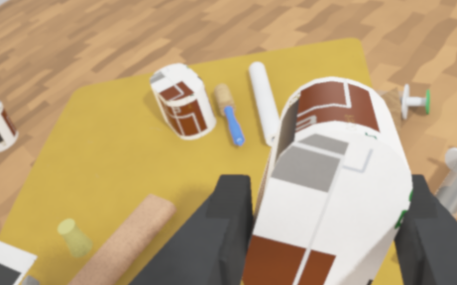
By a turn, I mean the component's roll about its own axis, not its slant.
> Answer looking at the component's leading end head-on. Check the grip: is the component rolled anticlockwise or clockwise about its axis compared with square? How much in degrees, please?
17° anticlockwise

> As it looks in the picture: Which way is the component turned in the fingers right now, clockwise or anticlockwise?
Clockwise

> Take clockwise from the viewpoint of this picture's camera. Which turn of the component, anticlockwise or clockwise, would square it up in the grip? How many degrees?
17° anticlockwise

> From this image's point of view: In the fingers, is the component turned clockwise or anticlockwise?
Clockwise
